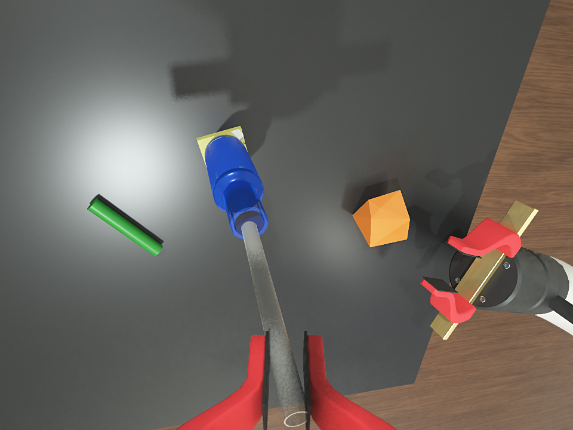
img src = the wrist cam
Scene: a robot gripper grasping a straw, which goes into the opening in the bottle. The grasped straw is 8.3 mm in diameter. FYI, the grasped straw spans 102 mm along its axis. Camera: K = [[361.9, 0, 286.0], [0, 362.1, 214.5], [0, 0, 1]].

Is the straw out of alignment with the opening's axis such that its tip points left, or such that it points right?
Right
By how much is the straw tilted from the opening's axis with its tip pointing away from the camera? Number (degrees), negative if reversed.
-0.4
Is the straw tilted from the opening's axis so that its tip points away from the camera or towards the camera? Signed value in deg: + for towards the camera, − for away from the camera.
0.4
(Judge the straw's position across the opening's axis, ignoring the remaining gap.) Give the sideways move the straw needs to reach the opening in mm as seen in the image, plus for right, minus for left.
+0.9 mm
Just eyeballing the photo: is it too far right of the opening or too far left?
It's too far left.
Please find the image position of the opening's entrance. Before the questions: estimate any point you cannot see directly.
(249, 223)
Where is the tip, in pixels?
(249, 227)
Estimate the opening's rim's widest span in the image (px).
31 px
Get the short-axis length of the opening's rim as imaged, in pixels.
25 px
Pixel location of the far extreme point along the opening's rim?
(253, 235)
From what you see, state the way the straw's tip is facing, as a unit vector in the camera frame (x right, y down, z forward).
[-0.23, -0.54, 0.81]
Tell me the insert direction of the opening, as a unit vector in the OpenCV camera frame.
[-0.27, -0.52, 0.81]
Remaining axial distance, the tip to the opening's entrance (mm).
2.8 mm
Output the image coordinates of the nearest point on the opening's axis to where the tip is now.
(250, 226)
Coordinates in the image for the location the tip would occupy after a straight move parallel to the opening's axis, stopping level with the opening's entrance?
(248, 224)
